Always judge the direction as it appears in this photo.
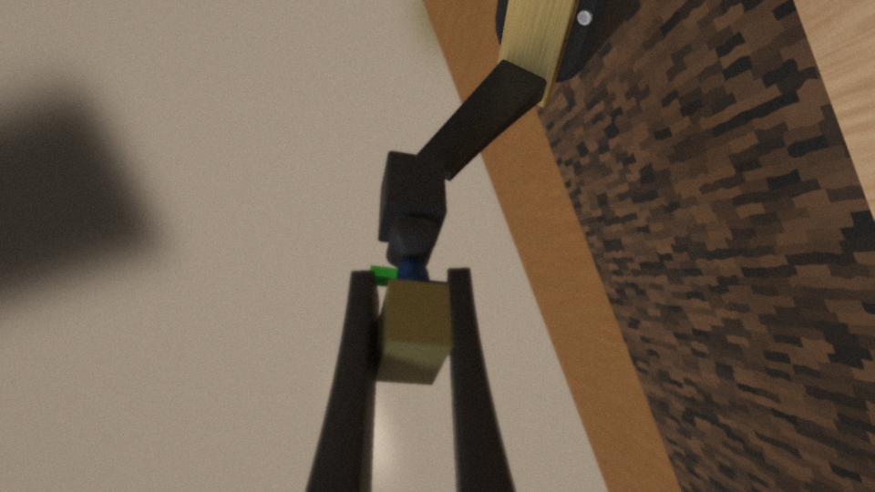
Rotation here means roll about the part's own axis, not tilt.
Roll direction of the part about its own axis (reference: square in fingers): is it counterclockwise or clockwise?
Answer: Clockwise
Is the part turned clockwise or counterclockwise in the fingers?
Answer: Clockwise
